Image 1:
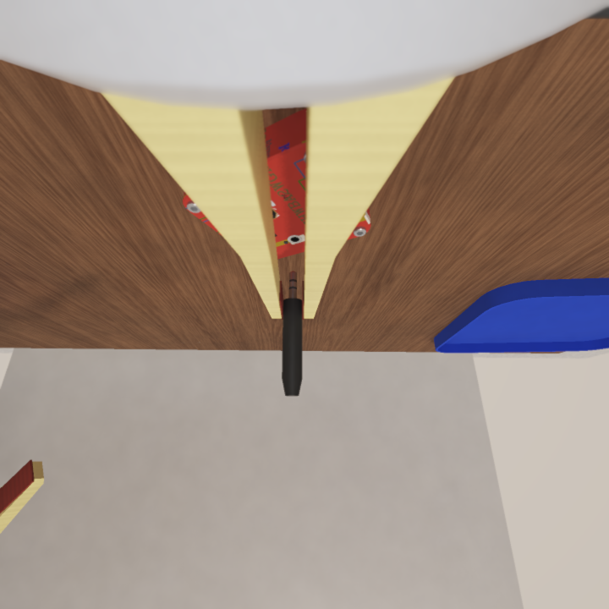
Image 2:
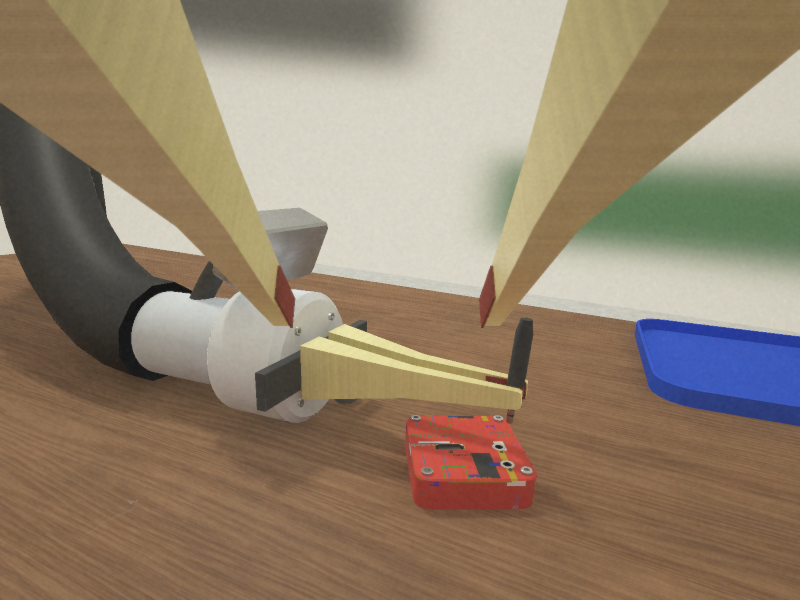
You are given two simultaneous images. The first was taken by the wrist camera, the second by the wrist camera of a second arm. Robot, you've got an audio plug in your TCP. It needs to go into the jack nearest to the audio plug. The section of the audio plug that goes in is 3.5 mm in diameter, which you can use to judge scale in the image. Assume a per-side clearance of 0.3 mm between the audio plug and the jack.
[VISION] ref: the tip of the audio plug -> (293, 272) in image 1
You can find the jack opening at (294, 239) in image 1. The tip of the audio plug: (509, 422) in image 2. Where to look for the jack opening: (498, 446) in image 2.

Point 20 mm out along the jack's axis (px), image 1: (294, 278)
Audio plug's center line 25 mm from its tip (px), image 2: (516, 376)
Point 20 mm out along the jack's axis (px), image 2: (502, 411)
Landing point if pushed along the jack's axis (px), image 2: (506, 449)
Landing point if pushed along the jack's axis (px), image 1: (293, 244)
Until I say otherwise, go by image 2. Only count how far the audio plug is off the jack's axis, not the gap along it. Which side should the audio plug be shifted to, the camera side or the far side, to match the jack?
The far side, 1.5 mm.
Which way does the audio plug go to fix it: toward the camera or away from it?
Away from the camera, 1.5 mm.
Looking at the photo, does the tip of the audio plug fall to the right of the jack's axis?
Yes
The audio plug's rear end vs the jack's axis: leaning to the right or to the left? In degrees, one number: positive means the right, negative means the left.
3
